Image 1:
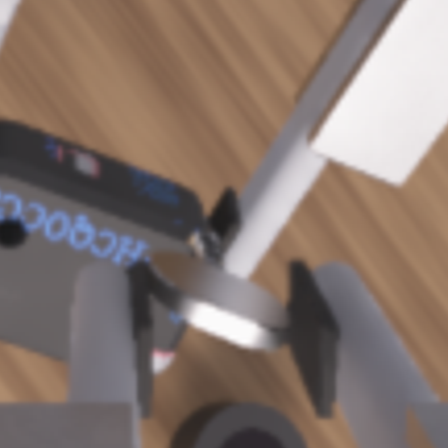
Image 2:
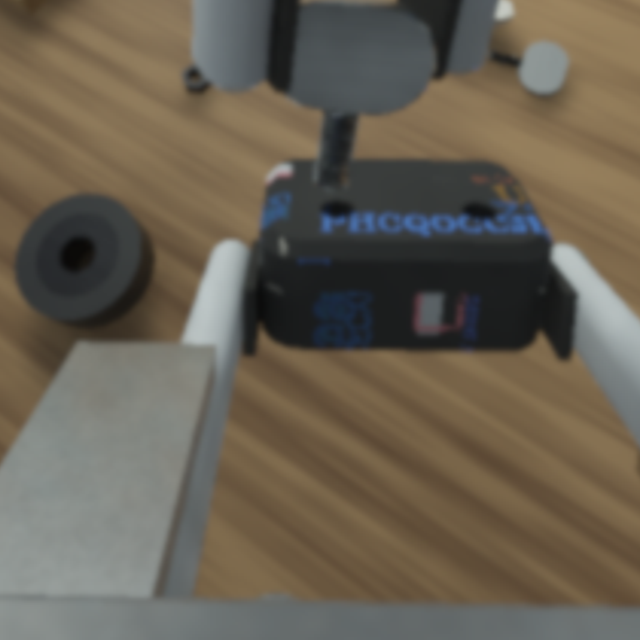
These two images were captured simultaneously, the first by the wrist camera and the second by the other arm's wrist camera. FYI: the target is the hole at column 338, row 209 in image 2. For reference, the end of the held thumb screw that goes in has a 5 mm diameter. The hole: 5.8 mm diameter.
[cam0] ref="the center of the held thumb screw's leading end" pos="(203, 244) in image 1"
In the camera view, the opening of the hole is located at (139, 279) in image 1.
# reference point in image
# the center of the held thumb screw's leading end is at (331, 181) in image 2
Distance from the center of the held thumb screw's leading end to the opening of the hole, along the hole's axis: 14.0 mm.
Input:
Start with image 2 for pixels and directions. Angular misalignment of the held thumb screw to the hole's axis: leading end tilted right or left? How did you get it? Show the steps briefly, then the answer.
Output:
Leading end at (331, 181)
20 mm back along its center line: (351, 47)
If it were straight, that would be at (334, 42)
The difference has a component of 17.0 px right
At about 7.96 px/mm, that's 17.0 / 7.96 = 2.1 mm
Its rear end leans asin(2.1 / 20) = 6° that way, so its leading end points left
=> Left
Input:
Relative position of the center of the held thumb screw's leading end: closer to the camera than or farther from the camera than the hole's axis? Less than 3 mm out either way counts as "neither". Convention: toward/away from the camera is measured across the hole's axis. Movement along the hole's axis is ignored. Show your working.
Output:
Image 2: leading end at (331, 181), hole at (338, 209)
Image 1: leading end at (203, 244), hole at (139, 279)
Let g be the gap along the axis, d the offset away from image 2's camera, and s the offset to the right in image 2
s ≈ -1.2 mm
In image 2 it looks 3.7 mm out along the axis: 0.86 g + 0.5 d = 3.7
In image 1 it looks 10.6 mm across the axis (right is positive): -0.58 d - 0.81 s = 10.6
Solving: g = 14.0 mm, d = -16.6 mm
=> Closer
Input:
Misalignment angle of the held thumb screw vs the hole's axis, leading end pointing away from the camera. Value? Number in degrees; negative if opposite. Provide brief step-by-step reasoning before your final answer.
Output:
If it were straight, the held thumb screw would be seen about 62° from end-on
It's seen about 57° from end-on
Its rear end leans 62 - 57 = 5° closer to the camera, so its leading end points farther from the camera
=> 5
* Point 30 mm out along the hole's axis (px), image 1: (158, 391)
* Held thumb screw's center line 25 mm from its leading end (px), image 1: (223, 318)
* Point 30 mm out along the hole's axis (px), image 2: (342, 36)
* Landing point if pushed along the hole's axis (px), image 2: (329, 266)
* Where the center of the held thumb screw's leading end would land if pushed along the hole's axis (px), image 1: (190, 202)
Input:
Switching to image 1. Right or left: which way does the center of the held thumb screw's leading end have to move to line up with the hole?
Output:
Left
